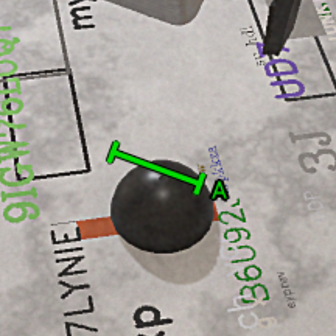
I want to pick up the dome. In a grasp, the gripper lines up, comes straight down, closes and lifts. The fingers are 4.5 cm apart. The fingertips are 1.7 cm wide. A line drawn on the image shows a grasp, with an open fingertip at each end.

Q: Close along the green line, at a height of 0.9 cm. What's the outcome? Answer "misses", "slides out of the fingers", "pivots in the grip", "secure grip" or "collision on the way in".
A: collision on the way in
